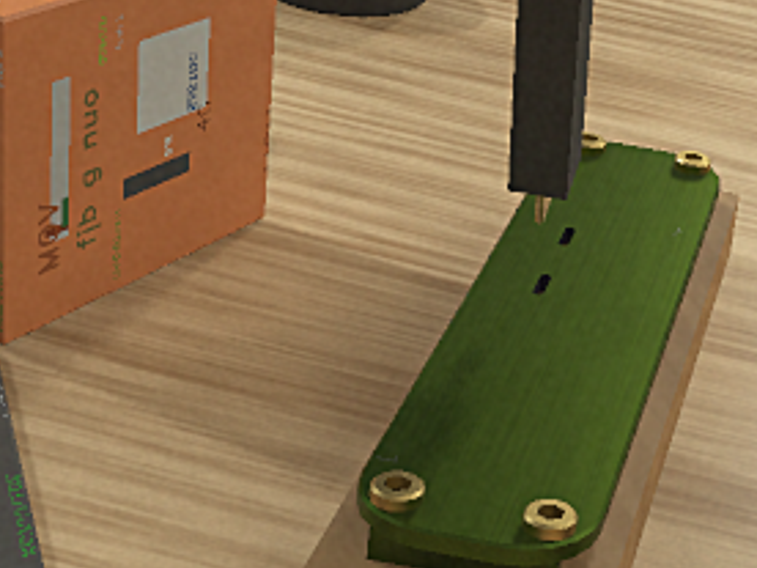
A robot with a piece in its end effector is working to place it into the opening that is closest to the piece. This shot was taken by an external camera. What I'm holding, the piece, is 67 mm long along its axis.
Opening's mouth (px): (542,284)
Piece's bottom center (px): (542,210)
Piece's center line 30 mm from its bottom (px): (554,29)
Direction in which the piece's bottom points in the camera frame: [-0.13, 0.79, 0.59]
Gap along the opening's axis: 11.1 mm
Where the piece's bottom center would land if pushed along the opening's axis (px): (534,281)
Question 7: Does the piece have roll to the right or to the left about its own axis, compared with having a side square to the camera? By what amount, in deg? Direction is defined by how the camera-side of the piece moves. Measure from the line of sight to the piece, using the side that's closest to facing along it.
Can't tell exactly from this view: somewhere between 22 degrees left and 6 degrees right. I'd look again from closer, or from another side.
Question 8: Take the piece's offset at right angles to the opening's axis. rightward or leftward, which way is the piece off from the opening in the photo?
leftward
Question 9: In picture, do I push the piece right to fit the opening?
Yes
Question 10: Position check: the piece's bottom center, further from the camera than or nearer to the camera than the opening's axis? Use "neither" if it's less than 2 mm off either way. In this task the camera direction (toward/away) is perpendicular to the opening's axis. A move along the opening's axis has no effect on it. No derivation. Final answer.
neither
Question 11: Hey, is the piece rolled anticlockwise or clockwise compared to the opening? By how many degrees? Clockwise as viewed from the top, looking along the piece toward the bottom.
Can't tell exactly from this view: somewhere between 9 degrees clockwise and 20 degrees anticlockwise. A closer look or another angle would help.
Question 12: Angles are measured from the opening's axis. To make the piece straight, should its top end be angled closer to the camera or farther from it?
It should be angled farther from the camera.
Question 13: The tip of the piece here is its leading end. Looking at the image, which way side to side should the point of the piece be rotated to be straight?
Left
